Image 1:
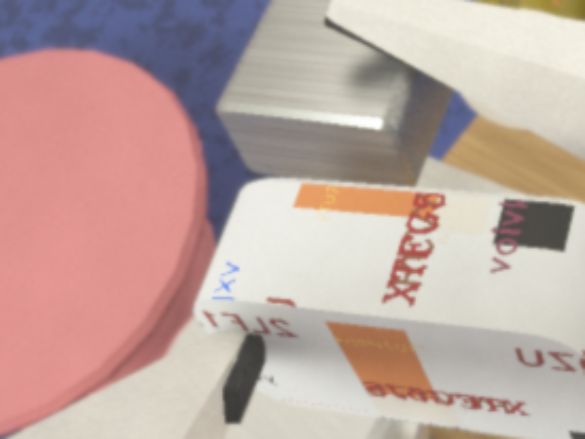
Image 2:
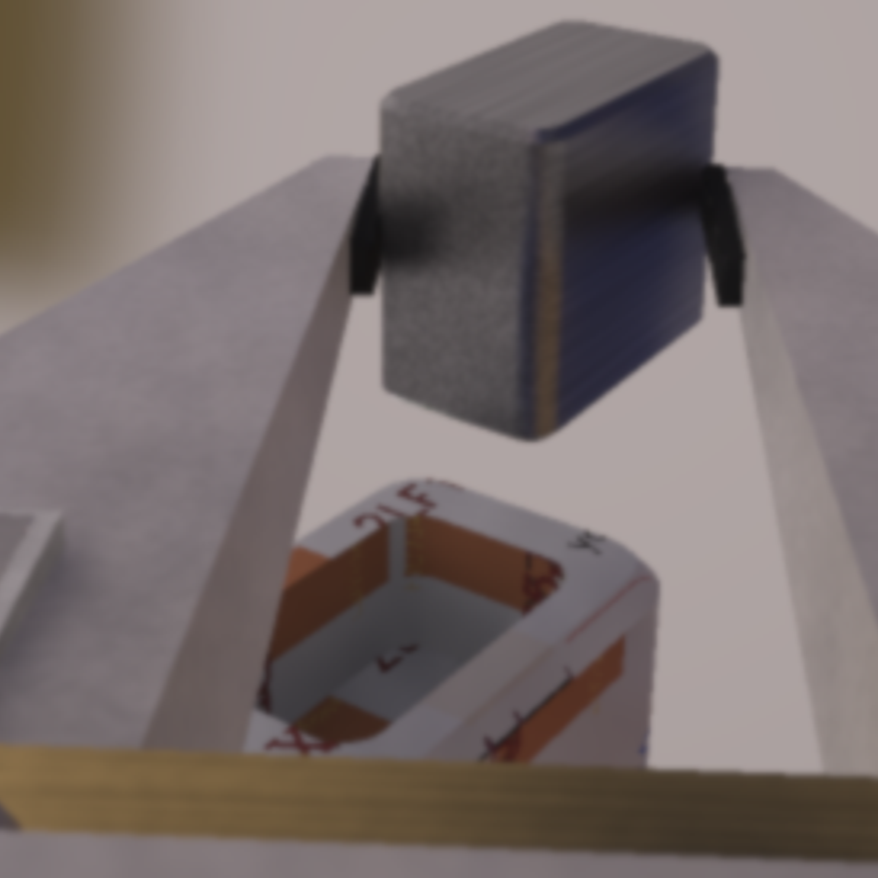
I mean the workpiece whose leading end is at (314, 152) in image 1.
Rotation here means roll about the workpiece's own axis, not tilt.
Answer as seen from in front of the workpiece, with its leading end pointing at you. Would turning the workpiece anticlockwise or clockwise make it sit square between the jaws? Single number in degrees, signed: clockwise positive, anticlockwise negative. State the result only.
31.0
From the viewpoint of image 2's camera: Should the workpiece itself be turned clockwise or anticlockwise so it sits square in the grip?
Anticlockwise
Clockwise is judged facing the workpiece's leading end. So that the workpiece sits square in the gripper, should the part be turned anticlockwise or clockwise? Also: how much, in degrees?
Clockwise, 31.0°
